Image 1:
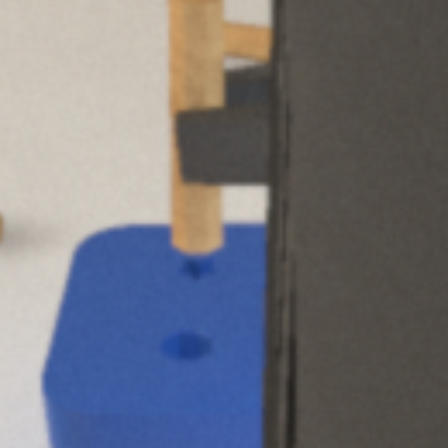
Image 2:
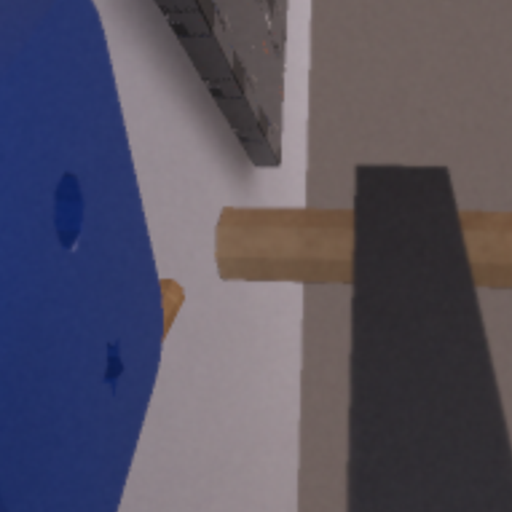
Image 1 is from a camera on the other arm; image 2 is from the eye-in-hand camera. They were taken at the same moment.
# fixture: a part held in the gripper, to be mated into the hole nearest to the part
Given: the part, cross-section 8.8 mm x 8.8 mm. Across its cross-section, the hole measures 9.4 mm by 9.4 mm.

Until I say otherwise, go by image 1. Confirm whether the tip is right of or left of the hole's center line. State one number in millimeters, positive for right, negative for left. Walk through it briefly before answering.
Tip at [197, 240], hole at [186, 345]
Gap along the axis ≈ 19.8 mm
Pushed straight in, it lands at [203, 337]
Its miss has a component of 17.0 px right
Scale that way ≈ 5.42 px/mm
Offset = 17.0 / 5.42 = 3.1 mm
=> 3.1

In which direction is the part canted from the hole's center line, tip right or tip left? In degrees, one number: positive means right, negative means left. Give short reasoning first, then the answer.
Tip at [197, 240]
30 mm back along its center line: [196, 79]
If it were straight, that would be at [186, 75]
The difference has a component of 9.6 px right
At about 6.07 px/mm, that's 9.6 / 6.07 = 1.6 mm
Its back end leans asin(1.6 / 30) = 3° that way, so its tip points left
=> -3

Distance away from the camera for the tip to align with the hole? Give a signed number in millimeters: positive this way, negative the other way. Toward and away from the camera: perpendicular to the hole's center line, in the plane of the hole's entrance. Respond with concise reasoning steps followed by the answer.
Image 1: tip at [197, 240], hole at [186, 345]
Image 2: tip at [225, 244], hole at [69, 211]
Let g be the gap along the axis, d the offset away from image 1's camera, and s the offset to the right in image 1
s ≈ 3.1 mm
In image 1 it looks 18.0 mm out along the axis: 0.85 g + 0.52 d = 18.0
In image 2 it looks 3.7 mm across the axis (down is positive): 0.72 d + 0.7 s = 3.7
Solving: g = 19.9 mm, d = 2.1 mm
=> -2.1
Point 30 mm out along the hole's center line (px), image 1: [176, 194]
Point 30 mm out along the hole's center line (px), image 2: [308, 215]
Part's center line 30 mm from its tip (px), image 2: [470, 249]
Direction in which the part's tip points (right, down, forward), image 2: [-0.99, -0.03, 0.14]
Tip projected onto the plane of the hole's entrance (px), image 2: [67, 241]
